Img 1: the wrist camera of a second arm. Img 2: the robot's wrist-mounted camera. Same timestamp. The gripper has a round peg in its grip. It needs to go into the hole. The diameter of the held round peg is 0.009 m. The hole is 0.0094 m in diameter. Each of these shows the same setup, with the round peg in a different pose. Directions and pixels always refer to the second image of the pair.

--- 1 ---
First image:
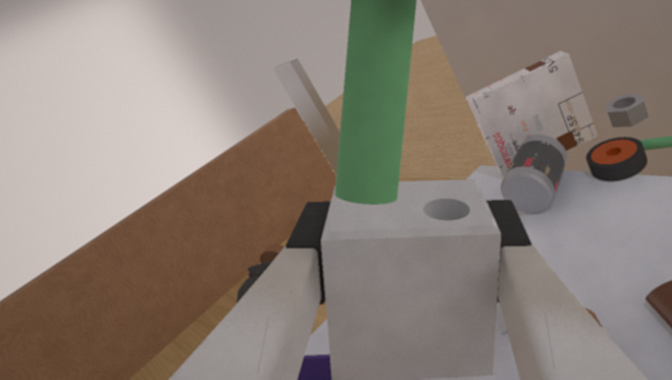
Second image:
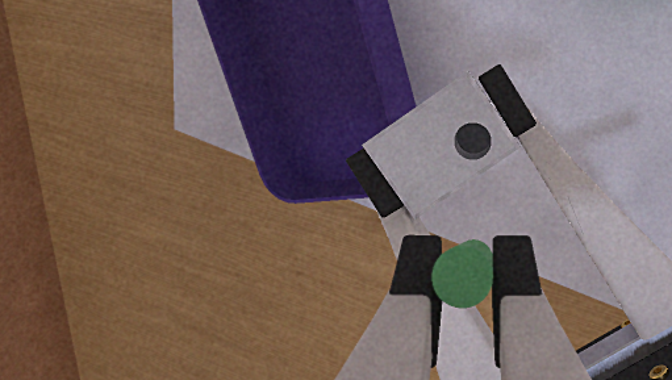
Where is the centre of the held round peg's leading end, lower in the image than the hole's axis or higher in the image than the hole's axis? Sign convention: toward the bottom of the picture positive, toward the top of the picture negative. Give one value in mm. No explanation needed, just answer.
26
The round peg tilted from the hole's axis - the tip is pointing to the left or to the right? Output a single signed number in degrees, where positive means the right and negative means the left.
1
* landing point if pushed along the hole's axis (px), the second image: (474, 243)

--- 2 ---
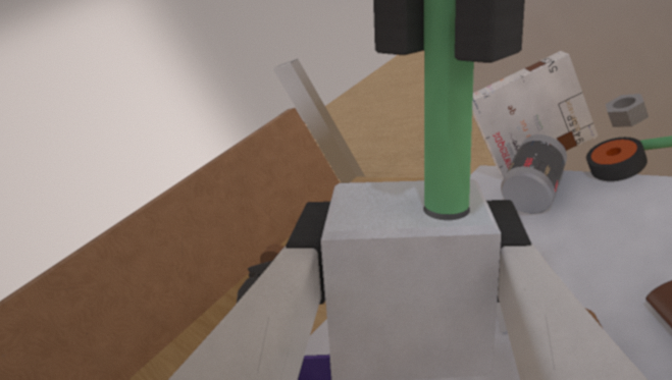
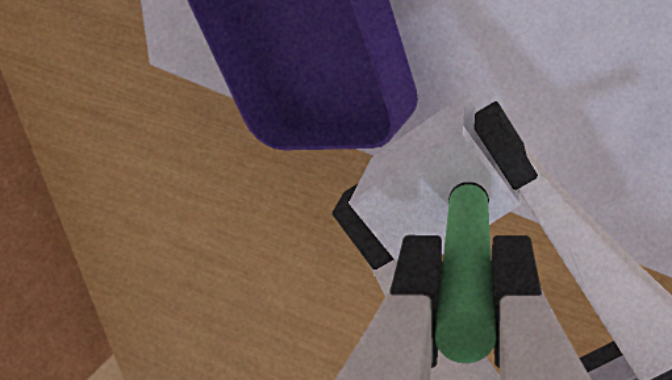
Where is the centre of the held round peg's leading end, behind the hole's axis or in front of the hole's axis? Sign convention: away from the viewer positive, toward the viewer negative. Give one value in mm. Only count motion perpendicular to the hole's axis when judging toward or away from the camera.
0
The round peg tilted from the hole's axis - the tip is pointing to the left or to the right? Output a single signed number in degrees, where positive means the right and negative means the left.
0
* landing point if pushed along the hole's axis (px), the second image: (468, 200)

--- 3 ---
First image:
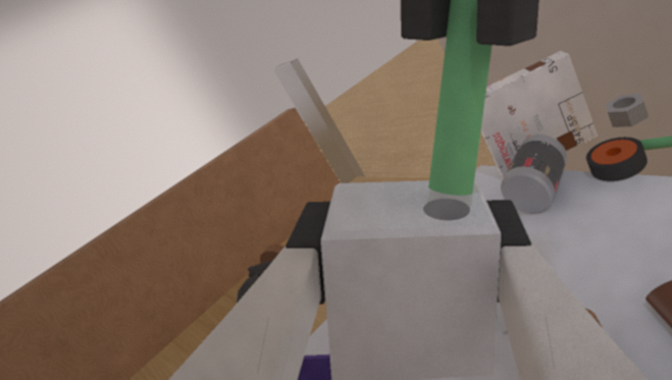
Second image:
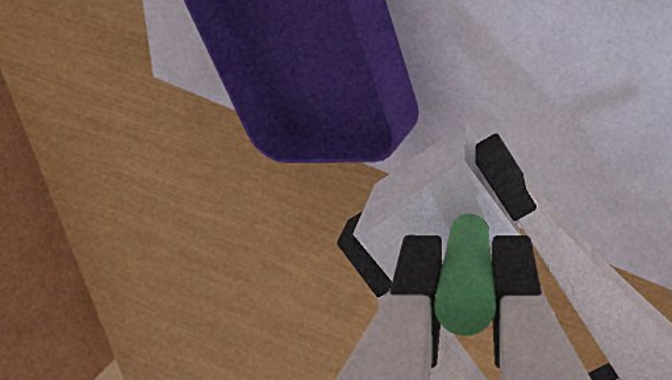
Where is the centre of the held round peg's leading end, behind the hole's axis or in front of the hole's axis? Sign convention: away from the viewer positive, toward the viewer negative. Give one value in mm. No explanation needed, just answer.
-2
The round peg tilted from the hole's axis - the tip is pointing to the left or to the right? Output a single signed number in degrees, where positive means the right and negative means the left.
0
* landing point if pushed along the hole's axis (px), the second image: (469, 225)
